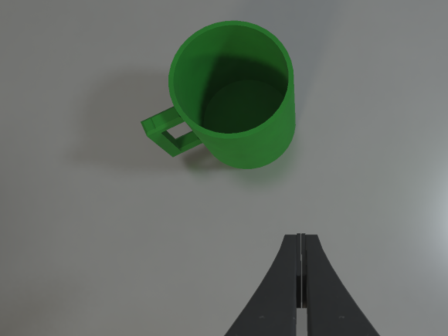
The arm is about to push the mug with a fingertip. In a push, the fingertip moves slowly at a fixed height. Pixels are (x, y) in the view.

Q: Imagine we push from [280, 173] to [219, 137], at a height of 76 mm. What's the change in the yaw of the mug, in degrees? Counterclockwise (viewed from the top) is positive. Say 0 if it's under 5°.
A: -18
